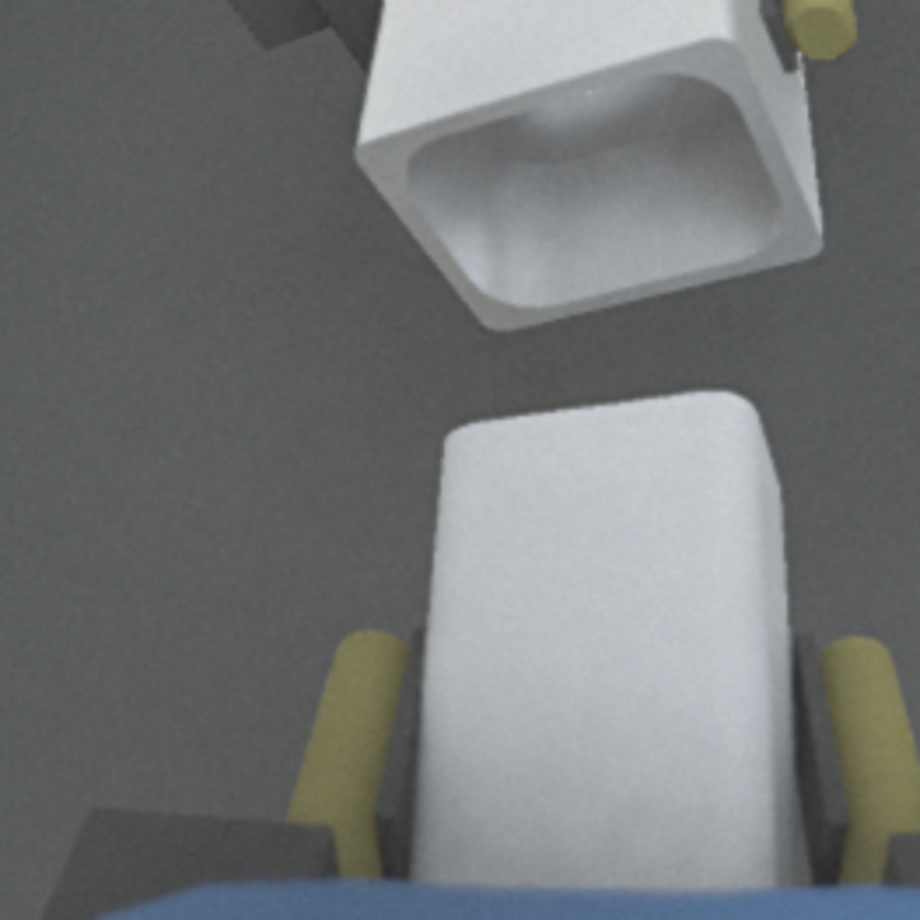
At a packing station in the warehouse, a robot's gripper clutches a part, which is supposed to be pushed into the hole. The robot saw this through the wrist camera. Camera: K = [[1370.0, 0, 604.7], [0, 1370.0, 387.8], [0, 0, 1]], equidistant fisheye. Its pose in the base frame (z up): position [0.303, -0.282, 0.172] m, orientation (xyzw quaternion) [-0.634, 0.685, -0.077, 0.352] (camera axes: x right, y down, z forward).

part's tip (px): (616, 467)
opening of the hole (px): (596, 200)
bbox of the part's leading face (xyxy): [440, 386, 779, 535]
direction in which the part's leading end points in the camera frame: [0.02, -0.82, 0.57]
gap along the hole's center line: 28 mm
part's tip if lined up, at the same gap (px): (590, 430)
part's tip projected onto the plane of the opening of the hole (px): (619, 241)
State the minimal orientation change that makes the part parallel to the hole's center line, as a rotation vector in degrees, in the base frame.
[0, 0, 0]
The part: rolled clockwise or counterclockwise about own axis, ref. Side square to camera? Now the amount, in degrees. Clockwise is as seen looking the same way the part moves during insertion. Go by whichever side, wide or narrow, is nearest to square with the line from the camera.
counterclockwise, 15°
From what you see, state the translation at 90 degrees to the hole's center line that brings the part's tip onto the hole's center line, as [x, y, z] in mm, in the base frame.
[-0.1, -0.2, 6.7]
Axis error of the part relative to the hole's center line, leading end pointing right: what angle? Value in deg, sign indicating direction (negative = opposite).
0
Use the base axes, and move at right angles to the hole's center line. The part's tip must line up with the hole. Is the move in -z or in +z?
+z
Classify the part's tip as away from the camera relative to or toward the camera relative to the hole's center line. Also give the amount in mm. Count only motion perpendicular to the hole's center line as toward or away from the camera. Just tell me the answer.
away, 6 mm
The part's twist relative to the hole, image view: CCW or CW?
CW
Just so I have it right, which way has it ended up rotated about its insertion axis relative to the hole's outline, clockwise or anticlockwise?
Clockwise
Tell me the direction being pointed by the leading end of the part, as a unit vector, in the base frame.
[1.00, 0.03, 0.02]
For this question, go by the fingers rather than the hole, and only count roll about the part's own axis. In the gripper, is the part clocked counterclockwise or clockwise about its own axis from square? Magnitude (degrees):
counterclockwise, 15°
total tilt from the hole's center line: 0°
